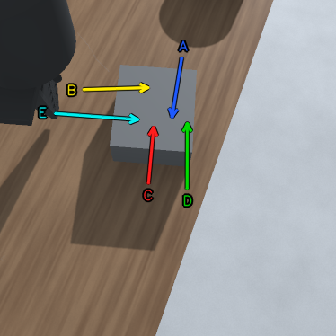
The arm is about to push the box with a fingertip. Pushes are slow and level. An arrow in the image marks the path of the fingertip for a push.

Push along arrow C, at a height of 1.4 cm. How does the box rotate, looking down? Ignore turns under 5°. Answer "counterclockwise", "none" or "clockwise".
none

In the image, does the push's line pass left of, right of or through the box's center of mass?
Through it

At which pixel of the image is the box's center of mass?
[154, 115]

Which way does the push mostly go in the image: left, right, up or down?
up
